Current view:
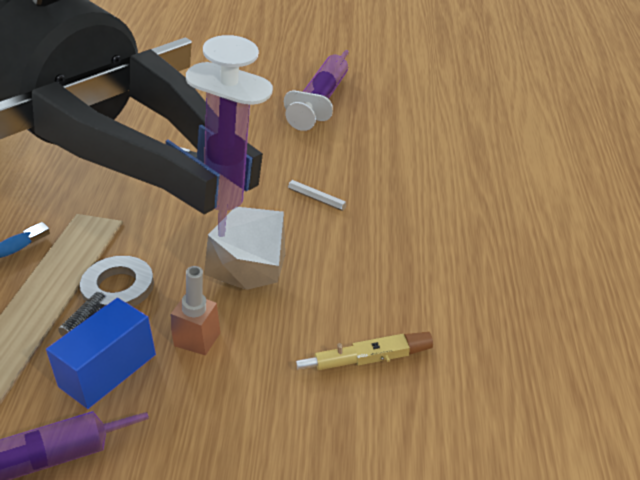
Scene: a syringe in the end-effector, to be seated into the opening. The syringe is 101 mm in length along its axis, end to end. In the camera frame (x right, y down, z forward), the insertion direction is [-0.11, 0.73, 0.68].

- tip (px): [221, 234]
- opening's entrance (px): [194, 271]
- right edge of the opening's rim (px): [200, 271]
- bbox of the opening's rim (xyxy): [188, 267, 200, 275]
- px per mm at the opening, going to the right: 2.1
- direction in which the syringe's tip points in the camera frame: [-0.11, 0.74, 0.67]
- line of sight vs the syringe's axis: 48 deg
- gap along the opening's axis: 19.3 mm
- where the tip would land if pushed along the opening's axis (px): [220, 263]
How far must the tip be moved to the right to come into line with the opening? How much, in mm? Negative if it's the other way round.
-12.4
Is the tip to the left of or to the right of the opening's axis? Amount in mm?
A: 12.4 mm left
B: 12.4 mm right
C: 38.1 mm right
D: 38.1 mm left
B
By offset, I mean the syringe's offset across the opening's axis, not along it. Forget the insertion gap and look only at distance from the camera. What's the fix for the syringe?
Move it toward the camera.
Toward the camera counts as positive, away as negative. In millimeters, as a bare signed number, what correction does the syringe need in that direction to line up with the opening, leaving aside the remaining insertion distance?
6.2
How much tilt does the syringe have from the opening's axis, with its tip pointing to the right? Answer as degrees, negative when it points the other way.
0
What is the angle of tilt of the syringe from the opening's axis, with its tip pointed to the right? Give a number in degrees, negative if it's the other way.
0
